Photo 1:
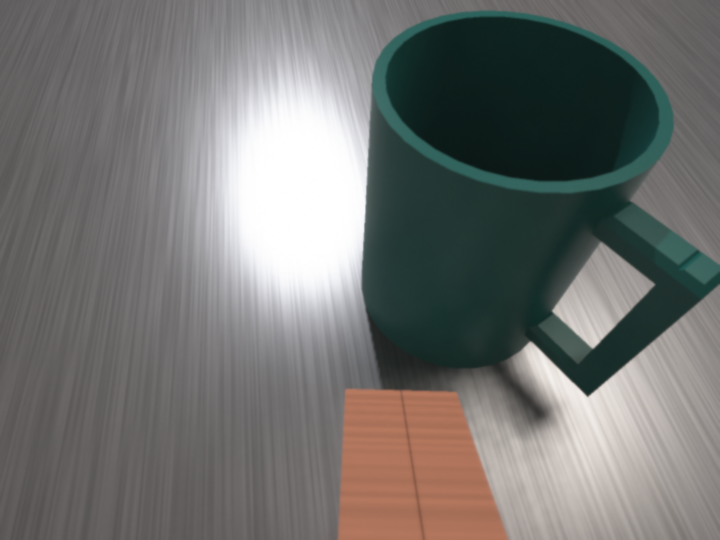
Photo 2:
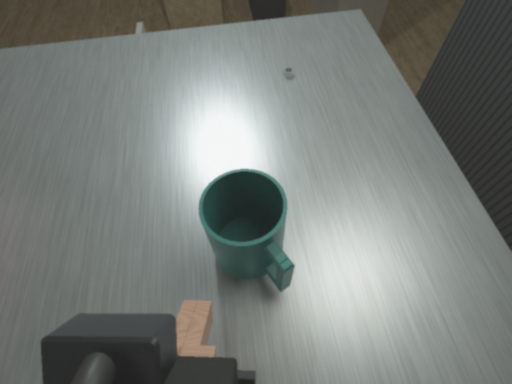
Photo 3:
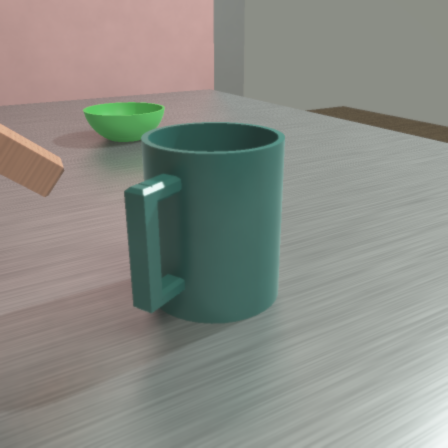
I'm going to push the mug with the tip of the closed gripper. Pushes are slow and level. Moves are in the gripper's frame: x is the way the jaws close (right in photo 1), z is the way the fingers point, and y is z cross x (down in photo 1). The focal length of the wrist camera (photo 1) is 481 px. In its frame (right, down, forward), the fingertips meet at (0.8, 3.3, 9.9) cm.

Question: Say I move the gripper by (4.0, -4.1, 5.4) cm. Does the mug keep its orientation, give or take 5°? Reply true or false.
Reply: false

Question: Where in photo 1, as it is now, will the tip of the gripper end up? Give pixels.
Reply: (531, 194)

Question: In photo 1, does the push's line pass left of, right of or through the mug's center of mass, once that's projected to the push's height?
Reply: Right of it

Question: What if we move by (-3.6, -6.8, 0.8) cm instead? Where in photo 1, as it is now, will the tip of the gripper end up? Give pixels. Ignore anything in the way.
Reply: (216, 68)

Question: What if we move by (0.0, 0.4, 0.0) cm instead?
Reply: (396, 442)

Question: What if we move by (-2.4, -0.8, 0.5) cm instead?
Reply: (284, 377)

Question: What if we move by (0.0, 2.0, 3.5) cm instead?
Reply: (384, 411)

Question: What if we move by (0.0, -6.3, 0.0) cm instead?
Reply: (418, 109)

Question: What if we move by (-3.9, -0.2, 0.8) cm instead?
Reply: (219, 394)
